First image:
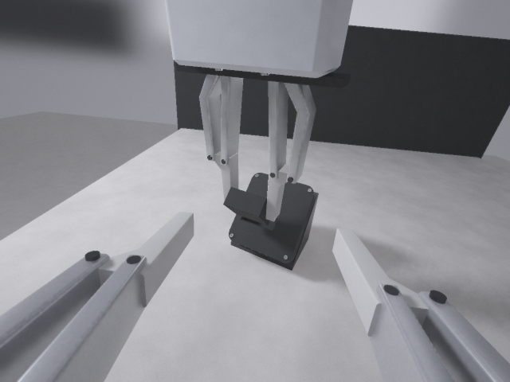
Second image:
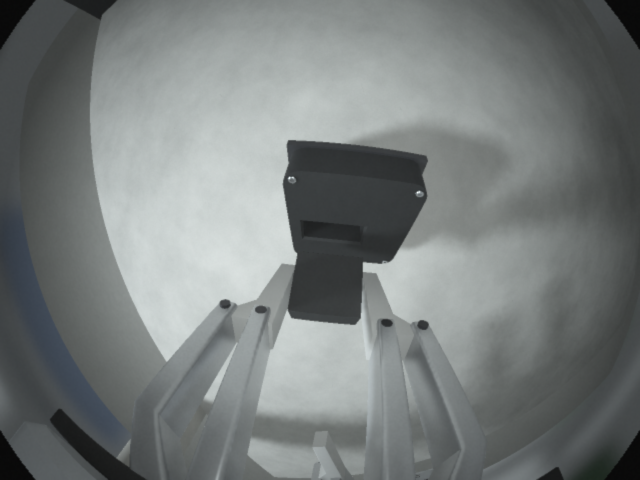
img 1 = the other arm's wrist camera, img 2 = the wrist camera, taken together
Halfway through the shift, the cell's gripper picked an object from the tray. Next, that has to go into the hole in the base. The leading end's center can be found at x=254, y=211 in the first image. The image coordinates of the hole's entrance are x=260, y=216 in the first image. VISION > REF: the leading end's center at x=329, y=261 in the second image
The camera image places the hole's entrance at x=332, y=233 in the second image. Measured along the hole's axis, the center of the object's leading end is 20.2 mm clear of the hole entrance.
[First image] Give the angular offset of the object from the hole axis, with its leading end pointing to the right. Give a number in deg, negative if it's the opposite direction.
-0.1
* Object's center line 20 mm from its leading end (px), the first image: x=249, y=205
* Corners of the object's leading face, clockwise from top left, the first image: x=242, y=198, x=274, y=209, x=268, y=225, x=236, y=214
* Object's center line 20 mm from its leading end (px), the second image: x=326, y=293
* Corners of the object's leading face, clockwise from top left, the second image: x=297, y=250, x=363, y=257, x=358, y=270, x=299, y=264
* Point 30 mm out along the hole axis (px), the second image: x=328, y=276
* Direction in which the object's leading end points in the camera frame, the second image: [0.11, -0.84, 0.53]
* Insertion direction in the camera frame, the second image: [0.11, -0.84, 0.53]
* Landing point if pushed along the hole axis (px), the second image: x=332, y=233
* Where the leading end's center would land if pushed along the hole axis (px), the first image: x=259, y=216
